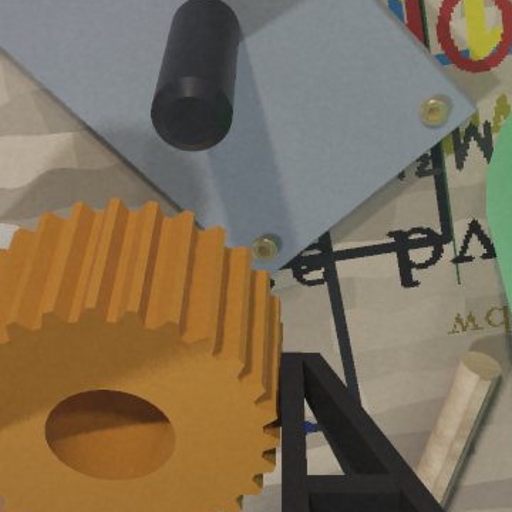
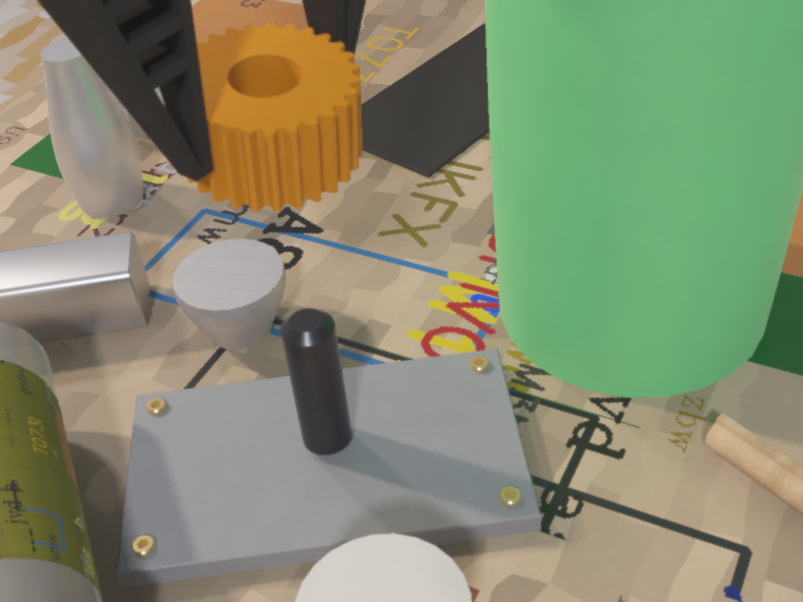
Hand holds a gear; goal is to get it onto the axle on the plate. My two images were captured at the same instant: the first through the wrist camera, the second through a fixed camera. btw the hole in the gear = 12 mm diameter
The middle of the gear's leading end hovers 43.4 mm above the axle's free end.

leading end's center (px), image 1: (131,320)
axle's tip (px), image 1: (190,121)
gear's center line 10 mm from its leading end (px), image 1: (118,391)
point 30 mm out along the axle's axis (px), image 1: (172,233)
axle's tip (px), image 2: (306,320)
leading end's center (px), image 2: (271,151)
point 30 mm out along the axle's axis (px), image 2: (284,200)
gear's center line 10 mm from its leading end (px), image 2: (267,104)
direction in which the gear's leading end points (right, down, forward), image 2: [-0.02, 0.68, 0.73]
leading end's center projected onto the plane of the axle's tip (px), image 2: (305,334)
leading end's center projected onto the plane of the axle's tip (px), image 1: (167,138)

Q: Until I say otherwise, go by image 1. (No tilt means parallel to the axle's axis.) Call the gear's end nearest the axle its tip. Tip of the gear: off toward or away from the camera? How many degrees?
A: Toward, 7°

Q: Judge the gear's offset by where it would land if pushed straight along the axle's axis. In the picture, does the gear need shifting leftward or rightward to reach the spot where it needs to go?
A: It needs shifting rightward.

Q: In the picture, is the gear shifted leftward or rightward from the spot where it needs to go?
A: It's shifted leftward.

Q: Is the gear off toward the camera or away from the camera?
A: away from the camera

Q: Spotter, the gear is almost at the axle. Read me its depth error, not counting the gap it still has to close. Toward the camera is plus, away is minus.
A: -3 mm

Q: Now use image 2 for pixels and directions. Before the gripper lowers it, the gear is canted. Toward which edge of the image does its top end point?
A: Right

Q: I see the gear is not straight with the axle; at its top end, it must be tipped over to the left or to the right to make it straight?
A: It must be tipped to the left.
